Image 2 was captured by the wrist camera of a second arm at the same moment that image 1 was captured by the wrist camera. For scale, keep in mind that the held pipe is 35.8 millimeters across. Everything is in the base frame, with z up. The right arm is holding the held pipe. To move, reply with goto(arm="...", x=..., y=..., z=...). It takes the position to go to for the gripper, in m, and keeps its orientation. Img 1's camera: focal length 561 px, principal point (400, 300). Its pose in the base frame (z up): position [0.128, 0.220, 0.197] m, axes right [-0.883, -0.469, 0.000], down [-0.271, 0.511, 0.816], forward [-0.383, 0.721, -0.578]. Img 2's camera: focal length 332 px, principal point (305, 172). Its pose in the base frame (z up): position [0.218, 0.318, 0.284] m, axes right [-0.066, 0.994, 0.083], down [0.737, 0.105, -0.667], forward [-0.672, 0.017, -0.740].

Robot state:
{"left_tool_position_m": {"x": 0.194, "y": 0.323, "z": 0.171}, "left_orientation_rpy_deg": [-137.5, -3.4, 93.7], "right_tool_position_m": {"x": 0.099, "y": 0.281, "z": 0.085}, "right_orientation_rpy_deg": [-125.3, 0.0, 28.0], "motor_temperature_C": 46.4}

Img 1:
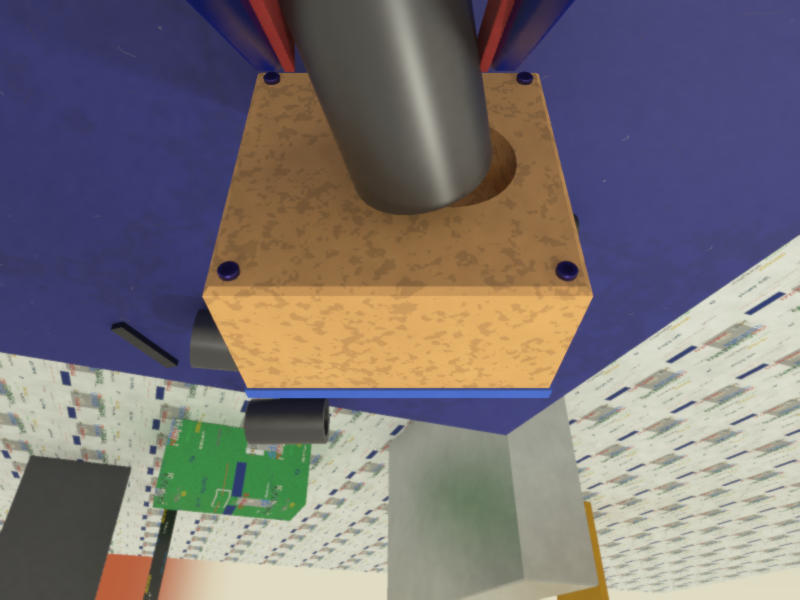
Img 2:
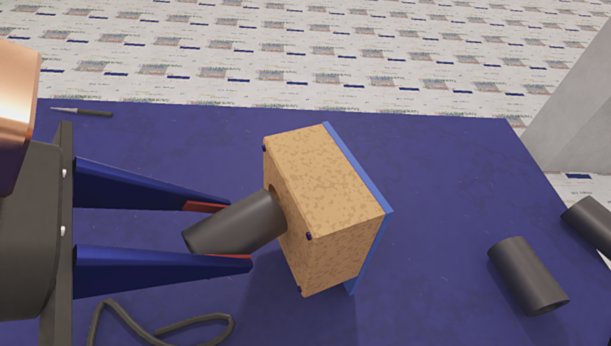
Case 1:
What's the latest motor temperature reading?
46.4 C

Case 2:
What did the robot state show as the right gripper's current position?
{"x": 0.099, "y": 0.281, "z": 0.085}
